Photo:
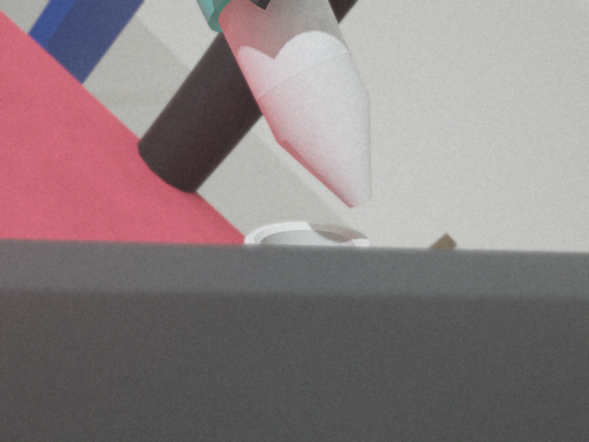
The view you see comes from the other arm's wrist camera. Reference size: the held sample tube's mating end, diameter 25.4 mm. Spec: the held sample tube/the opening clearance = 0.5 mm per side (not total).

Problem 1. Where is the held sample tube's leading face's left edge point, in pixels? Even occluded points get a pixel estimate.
x=349, y=207
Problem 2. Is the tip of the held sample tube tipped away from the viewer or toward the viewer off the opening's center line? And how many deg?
4 degrees toward
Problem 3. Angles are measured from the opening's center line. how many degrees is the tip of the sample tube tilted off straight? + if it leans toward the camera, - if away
+4°
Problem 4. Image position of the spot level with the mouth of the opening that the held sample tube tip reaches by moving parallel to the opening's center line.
x=357, y=245
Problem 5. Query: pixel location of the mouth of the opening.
x=307, y=238
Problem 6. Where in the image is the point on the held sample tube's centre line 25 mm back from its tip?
x=318, y=112
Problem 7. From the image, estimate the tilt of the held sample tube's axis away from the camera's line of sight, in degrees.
80
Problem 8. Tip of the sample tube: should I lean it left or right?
Left.
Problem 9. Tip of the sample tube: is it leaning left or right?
Right.
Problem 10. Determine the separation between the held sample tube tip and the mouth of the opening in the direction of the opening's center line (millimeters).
11.6
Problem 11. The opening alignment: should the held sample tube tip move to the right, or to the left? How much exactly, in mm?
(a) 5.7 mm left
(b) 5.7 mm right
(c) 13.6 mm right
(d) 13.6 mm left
d
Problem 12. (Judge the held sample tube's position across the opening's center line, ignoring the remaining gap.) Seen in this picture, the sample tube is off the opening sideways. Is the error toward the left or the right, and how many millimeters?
Toward the right, 13.6 mm
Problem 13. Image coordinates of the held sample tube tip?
x=360, y=202
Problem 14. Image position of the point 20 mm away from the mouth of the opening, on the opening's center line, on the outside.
x=309, y=166
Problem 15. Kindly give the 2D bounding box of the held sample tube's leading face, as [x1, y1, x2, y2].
[349, 197, 371, 208]
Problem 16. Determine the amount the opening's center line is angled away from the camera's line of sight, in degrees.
72
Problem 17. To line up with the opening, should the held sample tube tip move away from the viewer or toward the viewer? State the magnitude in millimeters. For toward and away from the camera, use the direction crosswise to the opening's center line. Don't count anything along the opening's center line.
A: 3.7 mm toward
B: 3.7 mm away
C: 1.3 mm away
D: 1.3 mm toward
B
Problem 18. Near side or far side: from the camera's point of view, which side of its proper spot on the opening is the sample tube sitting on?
Near side
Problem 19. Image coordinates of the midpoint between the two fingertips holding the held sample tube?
x=259, y=2
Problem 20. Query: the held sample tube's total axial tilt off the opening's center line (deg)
27
